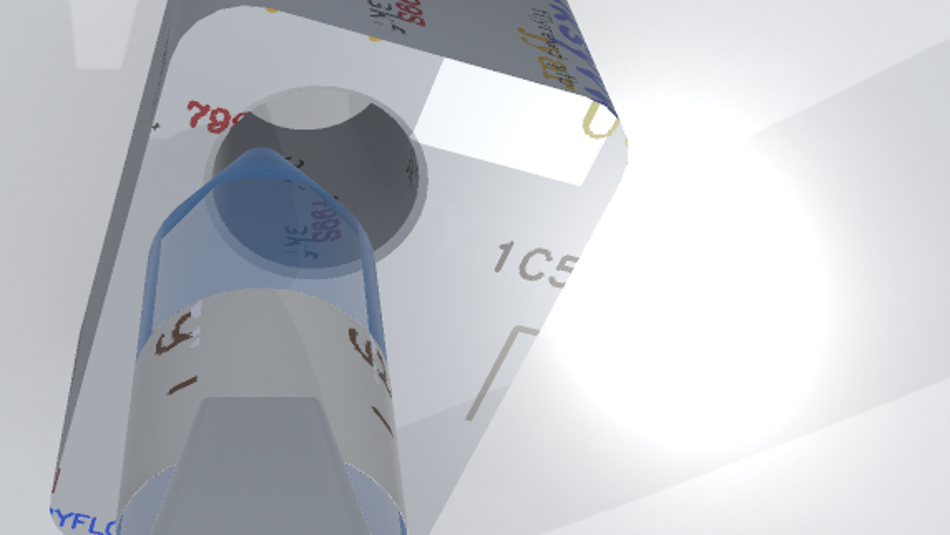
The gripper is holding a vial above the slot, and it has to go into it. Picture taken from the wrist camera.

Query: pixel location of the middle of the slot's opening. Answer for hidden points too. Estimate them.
(315, 187)
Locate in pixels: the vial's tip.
(261, 169)
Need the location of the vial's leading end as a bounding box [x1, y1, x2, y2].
[235, 147, 286, 191]
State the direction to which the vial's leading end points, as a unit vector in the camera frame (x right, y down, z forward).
[0.00, -0.63, 0.78]
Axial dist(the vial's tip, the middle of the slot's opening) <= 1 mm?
Yes
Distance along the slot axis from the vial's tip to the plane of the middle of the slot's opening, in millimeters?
0.1 mm
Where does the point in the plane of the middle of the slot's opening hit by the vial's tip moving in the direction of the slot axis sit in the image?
(261, 168)
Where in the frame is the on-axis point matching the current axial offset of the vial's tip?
(315, 188)
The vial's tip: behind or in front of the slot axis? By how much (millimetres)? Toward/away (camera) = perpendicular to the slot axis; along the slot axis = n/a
2.6 mm in front
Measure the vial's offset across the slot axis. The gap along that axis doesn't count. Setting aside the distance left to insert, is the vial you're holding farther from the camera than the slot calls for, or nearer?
Nearer
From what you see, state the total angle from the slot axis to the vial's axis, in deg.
0.0
